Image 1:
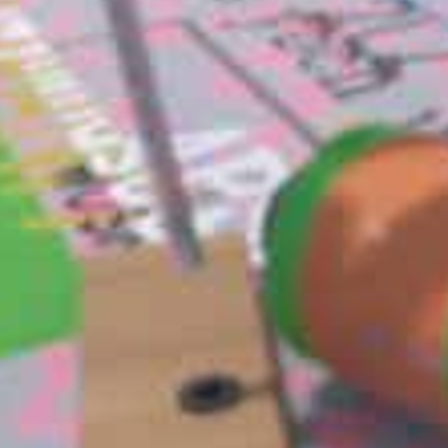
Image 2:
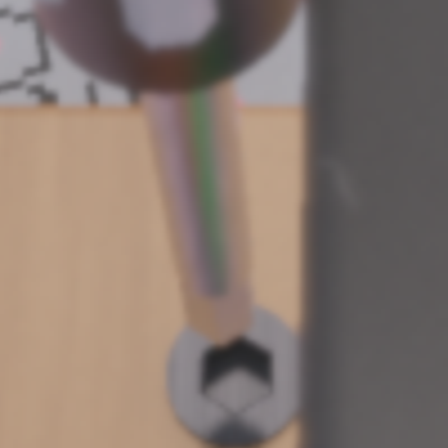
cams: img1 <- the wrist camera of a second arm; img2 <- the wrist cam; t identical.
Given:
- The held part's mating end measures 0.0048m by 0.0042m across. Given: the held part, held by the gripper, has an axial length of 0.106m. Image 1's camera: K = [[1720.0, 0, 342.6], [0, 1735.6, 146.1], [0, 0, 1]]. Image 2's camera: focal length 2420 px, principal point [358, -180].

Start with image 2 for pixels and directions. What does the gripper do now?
Swing the held part's upper end 5° down in the image, pivoting on its tip. Then guide it straight in.
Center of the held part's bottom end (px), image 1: [189, 269]
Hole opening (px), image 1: [209, 390]
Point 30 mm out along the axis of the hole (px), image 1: [181, 208]
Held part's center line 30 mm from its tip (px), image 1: [139, 79]
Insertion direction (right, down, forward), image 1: [0.10, 0.92, 0.38]
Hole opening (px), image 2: [236, 373]
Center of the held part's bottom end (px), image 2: [221, 309]
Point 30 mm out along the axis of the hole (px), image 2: [213, 279]
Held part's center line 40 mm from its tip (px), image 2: [183, 59]
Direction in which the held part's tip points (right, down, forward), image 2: [0.00, 0.48, 0.88]
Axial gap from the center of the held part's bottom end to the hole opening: 20 mm
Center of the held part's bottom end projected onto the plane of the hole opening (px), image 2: [236, 370]
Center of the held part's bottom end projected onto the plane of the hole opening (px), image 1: [208, 390]

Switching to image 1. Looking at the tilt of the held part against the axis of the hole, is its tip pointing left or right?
Right

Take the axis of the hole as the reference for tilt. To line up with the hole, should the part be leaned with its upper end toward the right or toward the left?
Its upper end should be leaned toward the right.
